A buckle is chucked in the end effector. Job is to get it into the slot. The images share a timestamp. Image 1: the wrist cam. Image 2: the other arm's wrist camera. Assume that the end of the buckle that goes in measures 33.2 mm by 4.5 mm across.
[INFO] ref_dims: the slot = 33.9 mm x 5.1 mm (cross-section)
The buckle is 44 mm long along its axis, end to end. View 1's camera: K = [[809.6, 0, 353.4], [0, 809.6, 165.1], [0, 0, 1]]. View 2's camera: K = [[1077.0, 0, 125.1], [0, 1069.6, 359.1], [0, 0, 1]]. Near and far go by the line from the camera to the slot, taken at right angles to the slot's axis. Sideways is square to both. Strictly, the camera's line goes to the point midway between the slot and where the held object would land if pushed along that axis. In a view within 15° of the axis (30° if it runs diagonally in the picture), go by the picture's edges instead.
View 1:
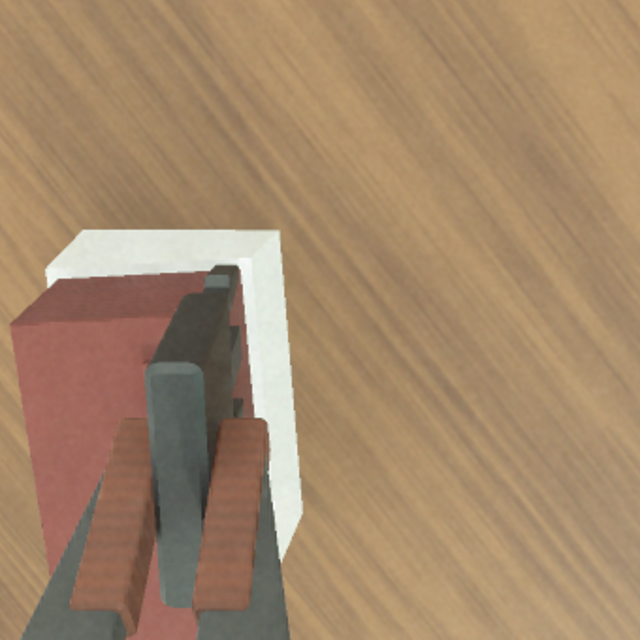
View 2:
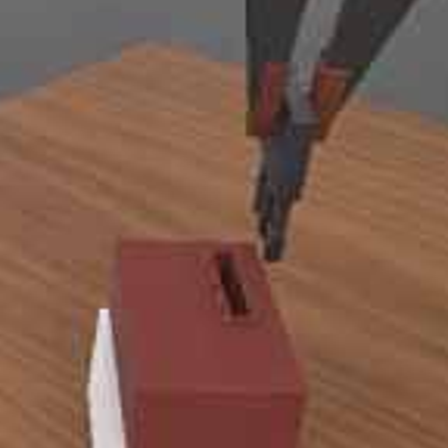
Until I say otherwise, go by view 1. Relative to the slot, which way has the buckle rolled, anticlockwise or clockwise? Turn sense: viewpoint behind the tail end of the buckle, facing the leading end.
clockwise
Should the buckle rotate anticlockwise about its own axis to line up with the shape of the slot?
yes
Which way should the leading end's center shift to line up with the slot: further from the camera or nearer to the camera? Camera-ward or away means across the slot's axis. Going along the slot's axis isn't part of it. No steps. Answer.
further
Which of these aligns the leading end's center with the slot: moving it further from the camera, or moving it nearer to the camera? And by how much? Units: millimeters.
further, 26.7 mm
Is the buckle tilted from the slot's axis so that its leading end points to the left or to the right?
left
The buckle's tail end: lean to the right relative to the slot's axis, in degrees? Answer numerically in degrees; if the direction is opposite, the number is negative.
2
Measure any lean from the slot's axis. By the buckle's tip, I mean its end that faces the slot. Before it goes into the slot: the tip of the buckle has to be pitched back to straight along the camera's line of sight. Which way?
Away from the lens
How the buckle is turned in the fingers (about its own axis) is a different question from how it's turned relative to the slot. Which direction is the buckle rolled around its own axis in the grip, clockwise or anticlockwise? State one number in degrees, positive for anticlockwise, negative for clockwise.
0
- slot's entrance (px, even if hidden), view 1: (173, 451)
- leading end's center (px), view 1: (229, 340)
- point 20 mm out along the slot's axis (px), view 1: (145, 517)
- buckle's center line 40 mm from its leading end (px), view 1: (185, 477)
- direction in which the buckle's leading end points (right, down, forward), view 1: [0.00, -0.25, 0.97]
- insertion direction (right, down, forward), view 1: [0.01, -0.21, 0.98]
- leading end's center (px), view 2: (266, 234)
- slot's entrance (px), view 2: (230, 282)
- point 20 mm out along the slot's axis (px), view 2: (240, 215)
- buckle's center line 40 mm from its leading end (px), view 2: (291, 102)
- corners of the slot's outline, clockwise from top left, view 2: (212, 251), (230, 251), (251, 317), (231, 316)
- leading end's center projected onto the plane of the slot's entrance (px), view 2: (264, 242)
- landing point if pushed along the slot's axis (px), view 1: (231, 335)
